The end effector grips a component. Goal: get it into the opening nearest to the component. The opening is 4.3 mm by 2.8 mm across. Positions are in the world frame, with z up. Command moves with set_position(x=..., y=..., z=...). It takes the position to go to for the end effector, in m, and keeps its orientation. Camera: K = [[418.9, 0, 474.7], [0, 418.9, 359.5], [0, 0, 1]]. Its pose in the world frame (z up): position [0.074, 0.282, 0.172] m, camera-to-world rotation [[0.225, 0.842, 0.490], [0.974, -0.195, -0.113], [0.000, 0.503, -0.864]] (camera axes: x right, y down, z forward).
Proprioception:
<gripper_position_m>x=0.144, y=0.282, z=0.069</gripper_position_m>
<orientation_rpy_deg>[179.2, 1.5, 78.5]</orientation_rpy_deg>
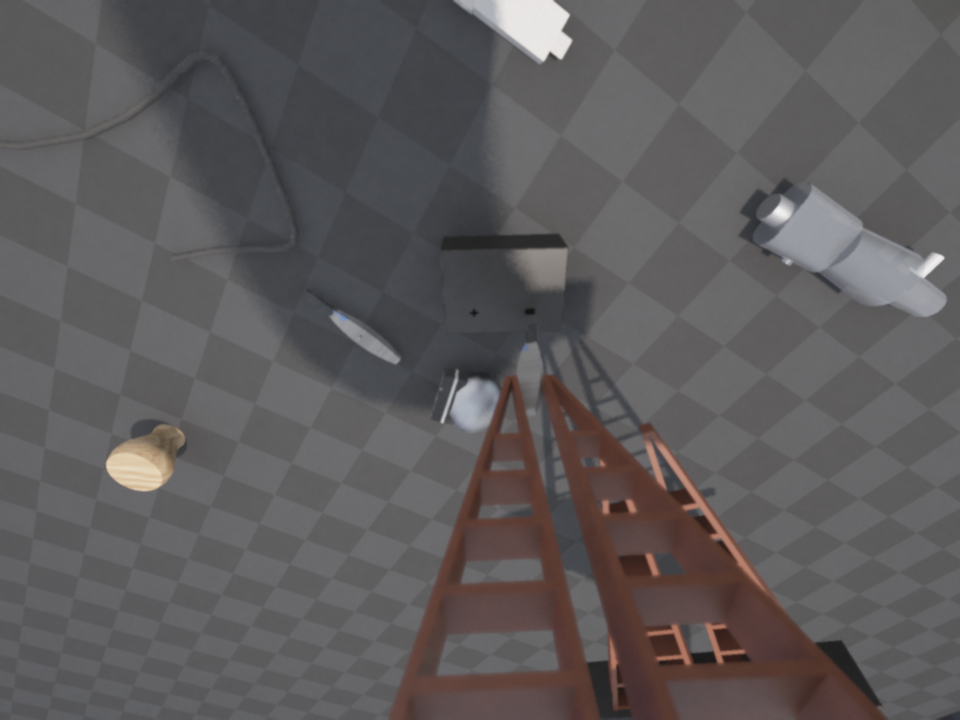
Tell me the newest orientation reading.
[179.2, 1.5, 78.5]

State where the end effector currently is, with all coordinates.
x=0.144, y=0.282, z=0.069

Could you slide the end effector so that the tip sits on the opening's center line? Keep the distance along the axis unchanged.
set_position(x=0.141, y=0.282, z=0.069)

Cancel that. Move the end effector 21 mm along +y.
set_position(x=0.144, y=0.303, z=0.069)
